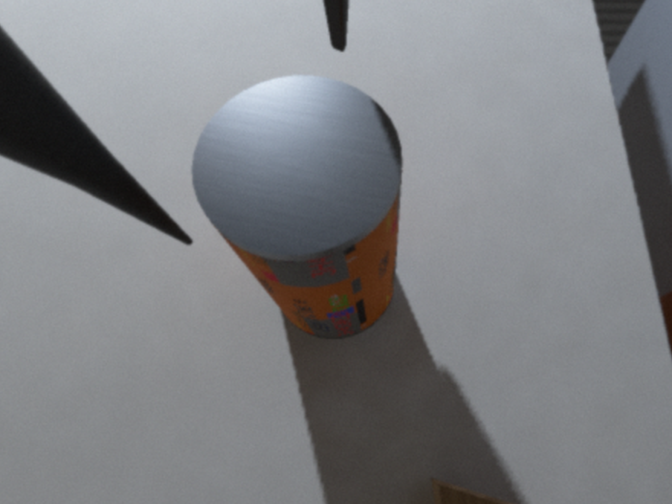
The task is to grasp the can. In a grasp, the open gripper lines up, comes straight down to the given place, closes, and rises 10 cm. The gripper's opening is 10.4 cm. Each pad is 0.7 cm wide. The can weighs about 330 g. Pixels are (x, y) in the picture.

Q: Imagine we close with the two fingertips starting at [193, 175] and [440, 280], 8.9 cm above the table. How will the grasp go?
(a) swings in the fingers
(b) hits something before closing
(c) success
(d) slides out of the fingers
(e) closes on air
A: c
